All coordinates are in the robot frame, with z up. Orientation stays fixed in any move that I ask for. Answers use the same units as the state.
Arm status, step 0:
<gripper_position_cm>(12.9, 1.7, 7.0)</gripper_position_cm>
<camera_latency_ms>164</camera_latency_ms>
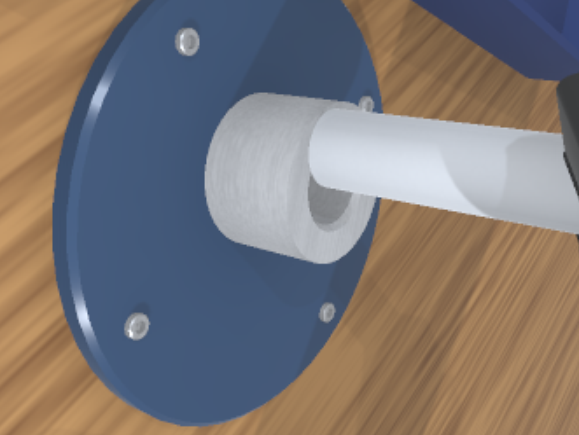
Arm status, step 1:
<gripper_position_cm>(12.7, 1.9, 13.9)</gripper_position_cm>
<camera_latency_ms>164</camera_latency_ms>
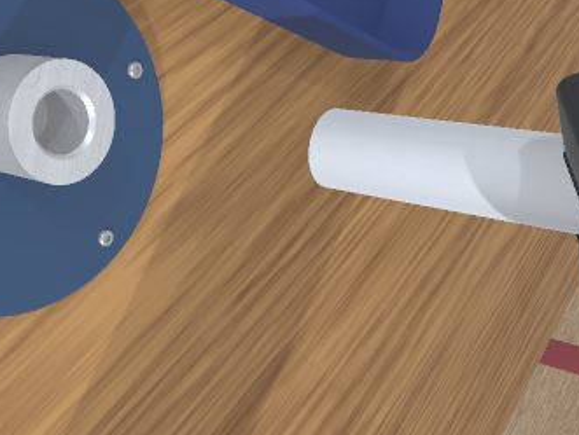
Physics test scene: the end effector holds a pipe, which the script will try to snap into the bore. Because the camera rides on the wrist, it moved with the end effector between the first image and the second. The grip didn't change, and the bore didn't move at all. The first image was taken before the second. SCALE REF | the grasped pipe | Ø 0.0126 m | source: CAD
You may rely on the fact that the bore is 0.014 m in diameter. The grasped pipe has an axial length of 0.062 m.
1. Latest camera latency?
164 ms
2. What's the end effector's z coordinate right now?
13.9
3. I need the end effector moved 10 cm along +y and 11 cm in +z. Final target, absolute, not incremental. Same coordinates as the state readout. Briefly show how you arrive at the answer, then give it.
Now at (12.7, 1.9, 13.9)
Move by (0.0, 10.0, 11.0)
x: 12.7 + 0.0 = 12.7
y: 1.9 + 10.0 = 11.9
z: 13.9 + 11.0 = 24.9
So: (12.7, 11.9, 24.9)
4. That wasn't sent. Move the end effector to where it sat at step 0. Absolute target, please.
(12.9, 1.7, 7.0)
